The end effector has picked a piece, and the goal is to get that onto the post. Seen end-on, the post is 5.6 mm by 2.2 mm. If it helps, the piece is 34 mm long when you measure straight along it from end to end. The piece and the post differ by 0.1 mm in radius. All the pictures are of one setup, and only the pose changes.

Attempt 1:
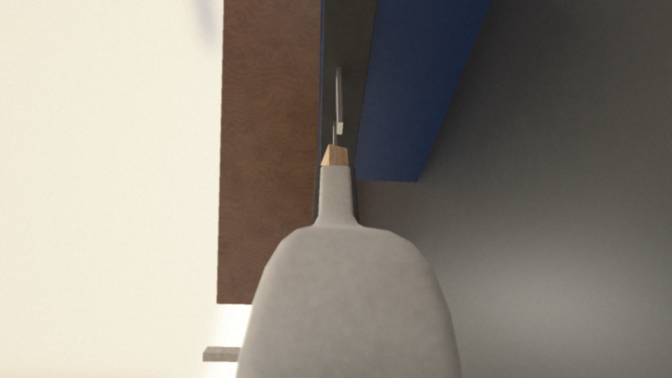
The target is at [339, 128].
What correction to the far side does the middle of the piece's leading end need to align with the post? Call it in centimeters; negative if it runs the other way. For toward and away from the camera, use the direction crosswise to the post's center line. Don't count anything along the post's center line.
+0.01

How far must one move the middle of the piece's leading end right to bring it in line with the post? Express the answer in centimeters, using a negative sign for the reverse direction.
+0.23

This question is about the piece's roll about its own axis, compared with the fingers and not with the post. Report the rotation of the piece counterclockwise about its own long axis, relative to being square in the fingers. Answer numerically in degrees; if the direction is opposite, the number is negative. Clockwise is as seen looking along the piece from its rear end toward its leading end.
-14.6

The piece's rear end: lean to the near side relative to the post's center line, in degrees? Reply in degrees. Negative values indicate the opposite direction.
-1.7
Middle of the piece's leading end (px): [333, 156]

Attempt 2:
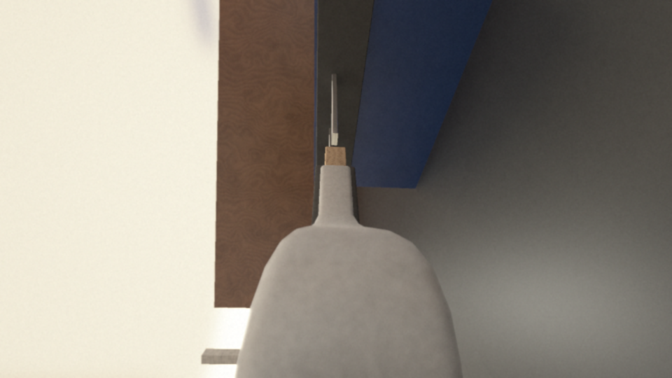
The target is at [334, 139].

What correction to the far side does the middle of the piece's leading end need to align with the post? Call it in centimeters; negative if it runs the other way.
0.00

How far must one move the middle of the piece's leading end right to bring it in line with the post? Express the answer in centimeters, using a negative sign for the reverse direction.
0.00

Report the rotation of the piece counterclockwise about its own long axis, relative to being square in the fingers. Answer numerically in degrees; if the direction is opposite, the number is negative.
0.0

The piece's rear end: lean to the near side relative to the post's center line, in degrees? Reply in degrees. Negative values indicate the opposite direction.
0.0
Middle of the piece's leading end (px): [334, 157]

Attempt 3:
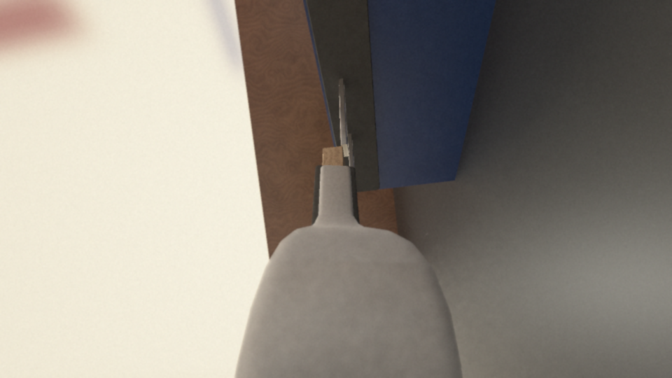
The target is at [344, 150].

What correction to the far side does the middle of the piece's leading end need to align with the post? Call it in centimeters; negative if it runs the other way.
-0.15

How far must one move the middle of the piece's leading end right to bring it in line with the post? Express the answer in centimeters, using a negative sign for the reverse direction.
+0.38

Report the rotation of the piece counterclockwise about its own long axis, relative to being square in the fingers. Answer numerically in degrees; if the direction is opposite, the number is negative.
+11.2

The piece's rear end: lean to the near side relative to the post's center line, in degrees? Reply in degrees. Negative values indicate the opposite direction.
0.0
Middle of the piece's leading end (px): [334, 158]

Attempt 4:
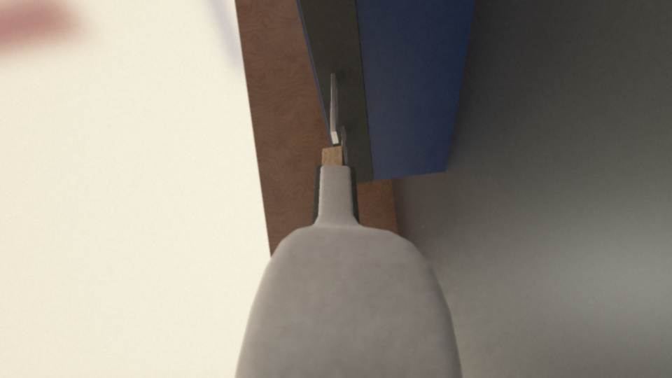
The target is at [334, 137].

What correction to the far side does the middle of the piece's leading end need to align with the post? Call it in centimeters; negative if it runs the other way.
0.00

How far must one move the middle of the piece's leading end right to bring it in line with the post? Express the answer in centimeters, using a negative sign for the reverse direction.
0.00

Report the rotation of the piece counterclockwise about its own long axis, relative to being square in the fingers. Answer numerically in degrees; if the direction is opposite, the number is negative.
+13.4

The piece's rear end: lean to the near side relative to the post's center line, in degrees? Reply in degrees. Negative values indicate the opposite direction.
0.0
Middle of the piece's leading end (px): [334, 157]

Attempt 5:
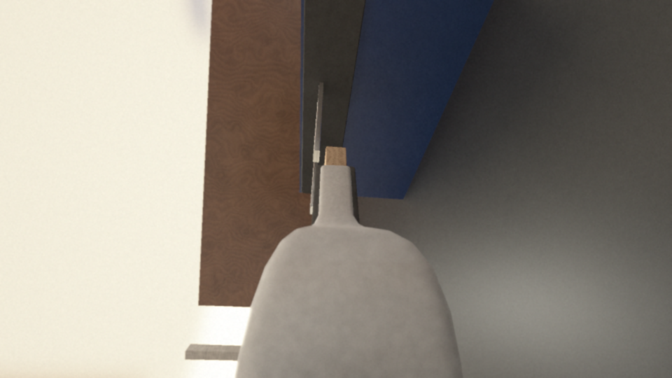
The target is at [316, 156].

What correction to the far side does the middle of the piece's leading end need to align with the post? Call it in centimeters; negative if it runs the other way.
+0.10

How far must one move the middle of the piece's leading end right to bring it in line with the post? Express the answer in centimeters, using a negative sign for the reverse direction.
-0.67

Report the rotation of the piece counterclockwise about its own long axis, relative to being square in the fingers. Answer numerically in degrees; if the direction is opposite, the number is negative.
-2.2

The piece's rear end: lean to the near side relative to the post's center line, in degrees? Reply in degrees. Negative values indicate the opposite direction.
+0.8
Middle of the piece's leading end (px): [334, 157]

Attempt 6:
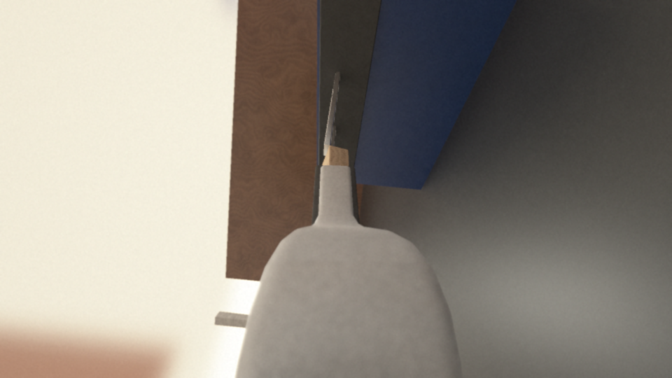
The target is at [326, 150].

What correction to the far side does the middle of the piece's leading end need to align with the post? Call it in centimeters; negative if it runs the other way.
+0.07

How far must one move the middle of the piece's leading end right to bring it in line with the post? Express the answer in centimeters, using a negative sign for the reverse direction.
-0.32

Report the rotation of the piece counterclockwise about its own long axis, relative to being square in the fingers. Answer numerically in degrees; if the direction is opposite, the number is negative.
-14.0

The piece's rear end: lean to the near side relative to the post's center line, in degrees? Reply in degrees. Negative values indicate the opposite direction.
+5.3
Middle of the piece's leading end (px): [334, 158]

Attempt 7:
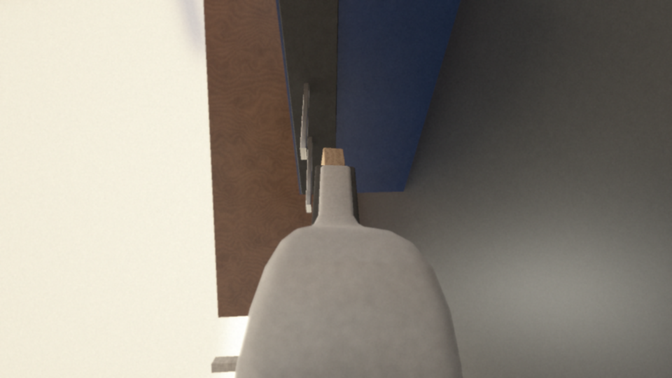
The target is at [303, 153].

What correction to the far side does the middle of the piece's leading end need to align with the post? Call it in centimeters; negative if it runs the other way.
+0.11

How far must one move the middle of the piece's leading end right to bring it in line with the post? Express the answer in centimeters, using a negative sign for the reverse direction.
-1.02

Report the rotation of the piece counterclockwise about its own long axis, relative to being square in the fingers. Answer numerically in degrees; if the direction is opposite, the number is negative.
-4.5

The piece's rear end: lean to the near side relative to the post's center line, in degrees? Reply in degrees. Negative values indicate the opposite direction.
+1.7
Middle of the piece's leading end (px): [331, 159]

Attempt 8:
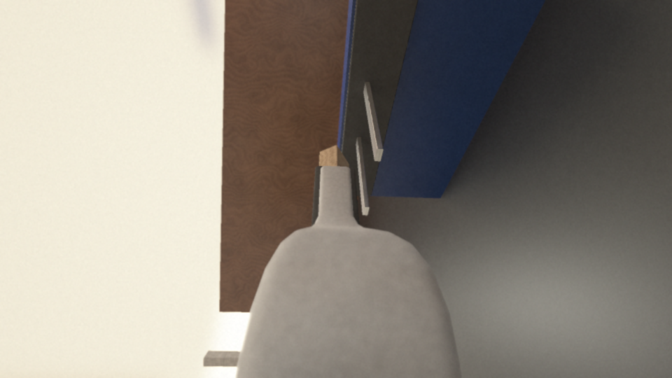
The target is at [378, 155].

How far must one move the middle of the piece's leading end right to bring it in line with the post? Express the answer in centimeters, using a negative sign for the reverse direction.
+1.58

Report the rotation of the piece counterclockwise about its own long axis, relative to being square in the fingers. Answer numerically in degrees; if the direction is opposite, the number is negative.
+30.3

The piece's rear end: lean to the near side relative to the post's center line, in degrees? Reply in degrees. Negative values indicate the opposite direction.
0.0
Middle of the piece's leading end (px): [334, 158]
